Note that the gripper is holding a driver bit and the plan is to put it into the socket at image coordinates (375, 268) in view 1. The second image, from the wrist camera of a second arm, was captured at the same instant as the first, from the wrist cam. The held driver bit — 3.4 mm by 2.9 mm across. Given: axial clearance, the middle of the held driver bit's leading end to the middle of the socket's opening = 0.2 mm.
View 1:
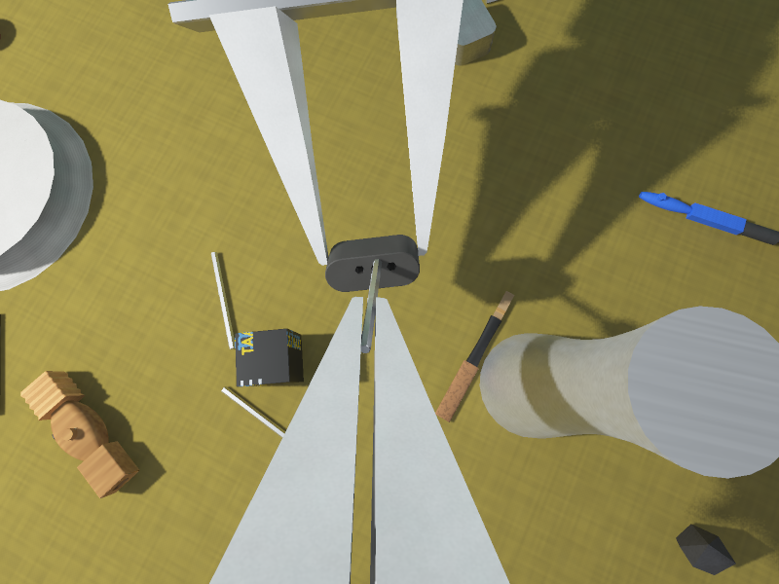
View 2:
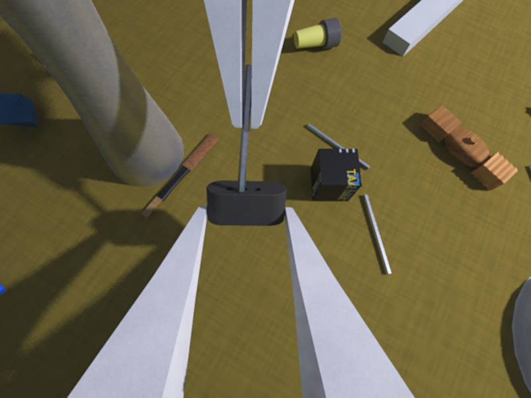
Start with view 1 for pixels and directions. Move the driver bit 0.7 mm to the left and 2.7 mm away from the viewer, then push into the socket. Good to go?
Not yet. Swing the driver bit's tail end 3° to the right, pivoting on its tip. Roll it 5° clockwise, as seen from its tail end. Then make that move, and slide it straight in.
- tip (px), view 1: [377, 262]
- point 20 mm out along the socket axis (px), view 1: [374, 296]
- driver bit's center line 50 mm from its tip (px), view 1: [365, 346]
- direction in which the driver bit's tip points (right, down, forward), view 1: [0.05, -0.53, 0.85]
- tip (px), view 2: [240, 191]
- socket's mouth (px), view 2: [243, 189]
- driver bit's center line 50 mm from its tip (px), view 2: [249, 69]
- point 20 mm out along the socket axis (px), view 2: [244, 146]
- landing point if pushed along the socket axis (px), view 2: [240, 191]
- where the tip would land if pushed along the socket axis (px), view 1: [377, 262]
